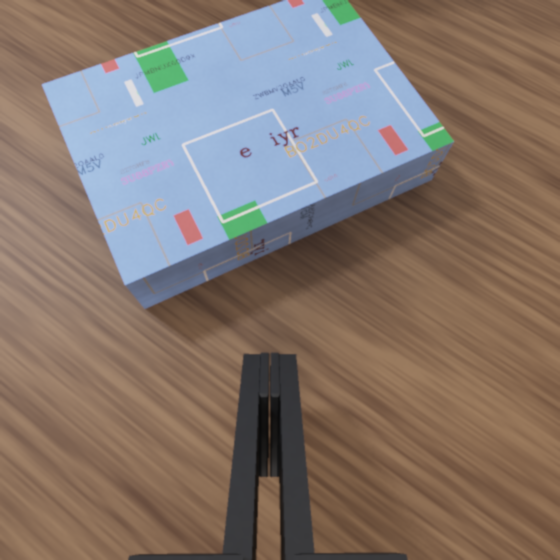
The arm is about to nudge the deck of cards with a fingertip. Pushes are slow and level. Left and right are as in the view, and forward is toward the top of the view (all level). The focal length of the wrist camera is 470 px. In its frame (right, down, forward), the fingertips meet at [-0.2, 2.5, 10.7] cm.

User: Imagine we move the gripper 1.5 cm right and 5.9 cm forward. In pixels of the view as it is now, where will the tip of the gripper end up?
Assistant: [327, 170]

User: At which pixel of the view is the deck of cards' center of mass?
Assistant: [246, 134]

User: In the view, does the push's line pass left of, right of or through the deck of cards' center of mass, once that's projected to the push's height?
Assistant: Right of it

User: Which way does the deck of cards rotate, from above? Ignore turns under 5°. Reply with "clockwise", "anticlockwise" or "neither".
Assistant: anticlockwise

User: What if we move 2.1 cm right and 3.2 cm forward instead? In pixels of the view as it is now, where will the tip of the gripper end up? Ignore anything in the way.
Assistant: [353, 261]
